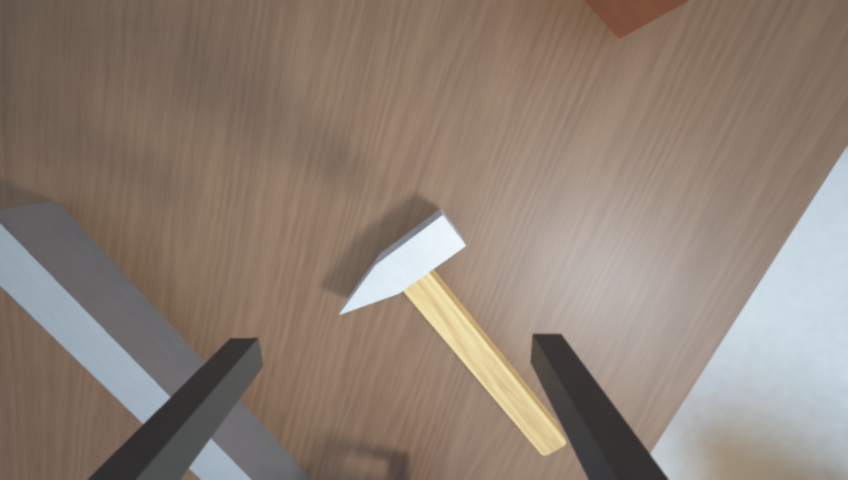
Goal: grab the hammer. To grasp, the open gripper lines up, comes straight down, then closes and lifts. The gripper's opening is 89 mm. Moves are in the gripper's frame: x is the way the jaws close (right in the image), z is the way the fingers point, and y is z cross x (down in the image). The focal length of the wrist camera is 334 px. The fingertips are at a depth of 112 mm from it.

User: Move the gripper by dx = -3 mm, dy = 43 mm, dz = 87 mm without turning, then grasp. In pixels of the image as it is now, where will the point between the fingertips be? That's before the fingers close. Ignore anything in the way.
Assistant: [404, 327]

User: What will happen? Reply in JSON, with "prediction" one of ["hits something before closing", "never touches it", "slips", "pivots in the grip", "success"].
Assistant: {"prediction": "hits something before closing"}

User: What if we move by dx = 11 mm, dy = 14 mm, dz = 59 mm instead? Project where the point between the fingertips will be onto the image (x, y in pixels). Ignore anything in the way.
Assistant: [428, 304]

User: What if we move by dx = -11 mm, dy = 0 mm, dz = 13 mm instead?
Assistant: [368, 327]
